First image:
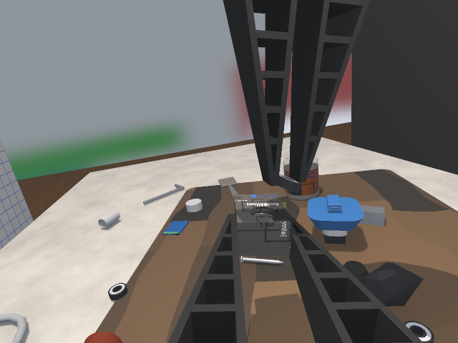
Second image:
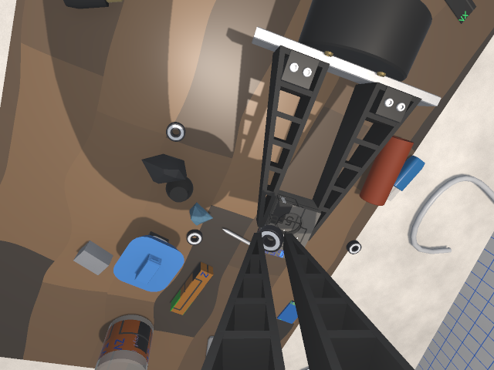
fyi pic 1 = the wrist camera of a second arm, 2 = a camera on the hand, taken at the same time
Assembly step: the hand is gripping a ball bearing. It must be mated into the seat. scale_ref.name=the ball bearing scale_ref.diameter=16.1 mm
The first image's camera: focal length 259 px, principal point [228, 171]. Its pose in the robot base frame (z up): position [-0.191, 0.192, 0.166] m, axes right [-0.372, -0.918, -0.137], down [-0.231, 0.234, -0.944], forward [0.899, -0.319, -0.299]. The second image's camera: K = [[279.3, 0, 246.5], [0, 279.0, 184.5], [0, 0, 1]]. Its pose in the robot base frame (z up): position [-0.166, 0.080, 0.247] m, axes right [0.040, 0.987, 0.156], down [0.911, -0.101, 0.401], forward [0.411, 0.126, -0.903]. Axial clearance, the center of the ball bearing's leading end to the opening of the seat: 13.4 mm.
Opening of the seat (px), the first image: [263, 210]
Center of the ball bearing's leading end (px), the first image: [284, 186]
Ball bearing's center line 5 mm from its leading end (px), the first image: [288, 179]
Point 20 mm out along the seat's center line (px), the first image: [264, 179]
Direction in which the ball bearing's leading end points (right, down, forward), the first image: [-0.35, 0.93, 0.15]
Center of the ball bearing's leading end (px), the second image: [271, 236]
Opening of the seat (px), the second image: [289, 225]
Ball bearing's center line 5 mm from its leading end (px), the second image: [269, 240]
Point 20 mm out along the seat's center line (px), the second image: [295, 241]
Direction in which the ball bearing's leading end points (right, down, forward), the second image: [0.35, -0.35, 0.87]
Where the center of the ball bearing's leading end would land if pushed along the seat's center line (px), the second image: [269, 225]
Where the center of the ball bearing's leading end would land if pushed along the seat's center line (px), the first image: [283, 207]
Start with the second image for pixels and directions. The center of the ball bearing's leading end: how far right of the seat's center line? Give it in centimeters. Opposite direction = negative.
-1.33
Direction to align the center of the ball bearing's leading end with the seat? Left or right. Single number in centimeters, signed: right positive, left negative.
1.33
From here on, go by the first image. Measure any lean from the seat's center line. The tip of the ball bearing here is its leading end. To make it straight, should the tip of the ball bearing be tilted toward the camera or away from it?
The tip should be tilted 12° away from the camera.
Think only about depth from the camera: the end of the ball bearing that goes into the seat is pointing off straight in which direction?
Toward the camera
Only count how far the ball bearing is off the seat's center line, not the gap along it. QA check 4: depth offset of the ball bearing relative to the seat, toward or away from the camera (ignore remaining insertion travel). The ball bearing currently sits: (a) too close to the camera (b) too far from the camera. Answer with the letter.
b
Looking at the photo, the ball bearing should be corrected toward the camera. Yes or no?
Yes
